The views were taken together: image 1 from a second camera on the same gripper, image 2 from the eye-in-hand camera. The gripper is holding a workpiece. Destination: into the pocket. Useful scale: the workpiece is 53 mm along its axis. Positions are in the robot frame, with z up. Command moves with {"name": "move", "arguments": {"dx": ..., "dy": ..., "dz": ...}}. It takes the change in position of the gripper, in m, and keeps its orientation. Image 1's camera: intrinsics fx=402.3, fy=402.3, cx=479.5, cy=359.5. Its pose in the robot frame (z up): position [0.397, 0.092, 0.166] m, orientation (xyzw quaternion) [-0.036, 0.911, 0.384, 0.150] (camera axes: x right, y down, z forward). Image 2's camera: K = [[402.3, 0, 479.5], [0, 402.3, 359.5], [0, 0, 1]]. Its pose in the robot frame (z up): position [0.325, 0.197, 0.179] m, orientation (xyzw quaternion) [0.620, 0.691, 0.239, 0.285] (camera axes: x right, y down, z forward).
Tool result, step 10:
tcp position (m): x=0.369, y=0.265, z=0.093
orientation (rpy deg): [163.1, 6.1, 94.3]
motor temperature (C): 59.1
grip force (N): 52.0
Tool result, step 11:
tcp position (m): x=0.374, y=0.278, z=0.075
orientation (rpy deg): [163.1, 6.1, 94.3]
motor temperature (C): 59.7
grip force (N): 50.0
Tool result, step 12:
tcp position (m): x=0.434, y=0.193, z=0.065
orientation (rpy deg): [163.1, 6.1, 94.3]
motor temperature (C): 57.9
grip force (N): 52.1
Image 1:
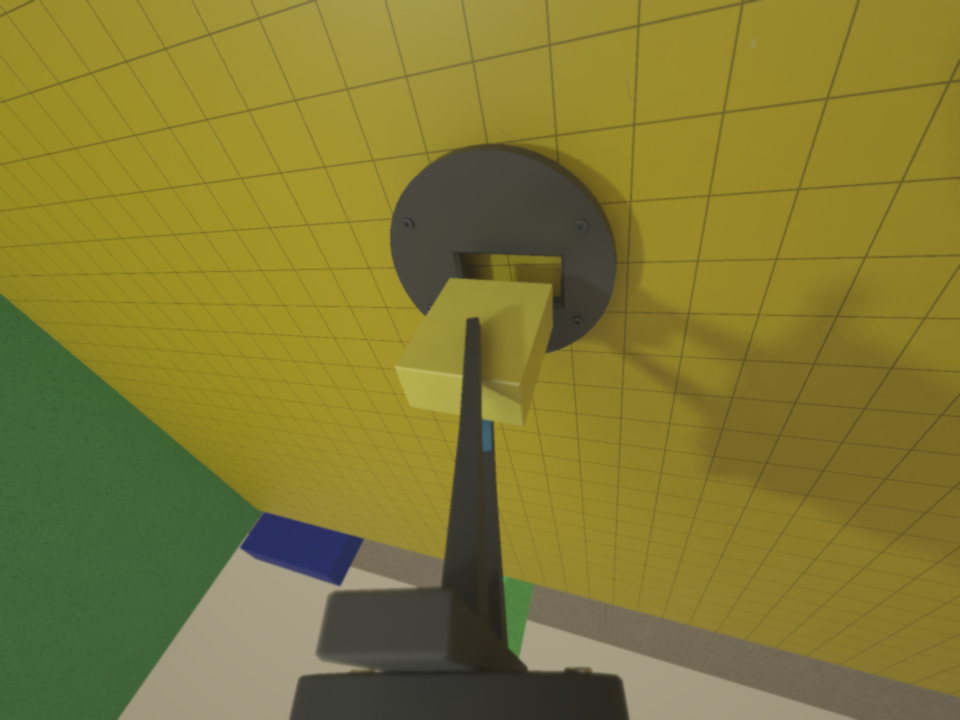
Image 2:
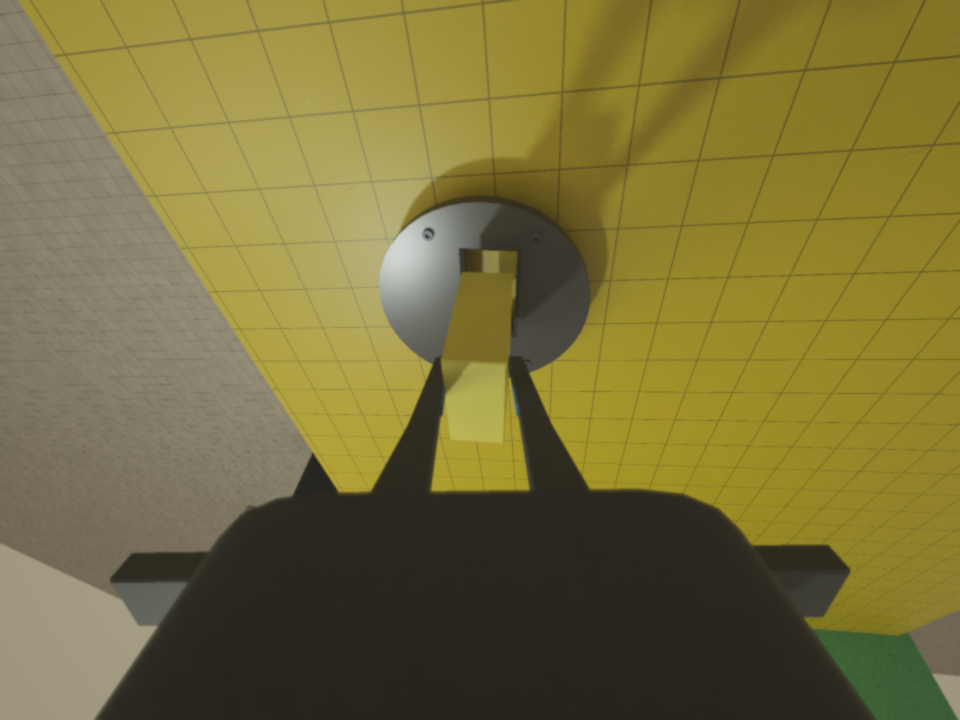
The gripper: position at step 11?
x=0.374, y=0.278, z=0.075
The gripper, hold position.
{"name": "move", "arguments": {"dx": 0.000, "dy": 0.000, "dz": 0.000}}
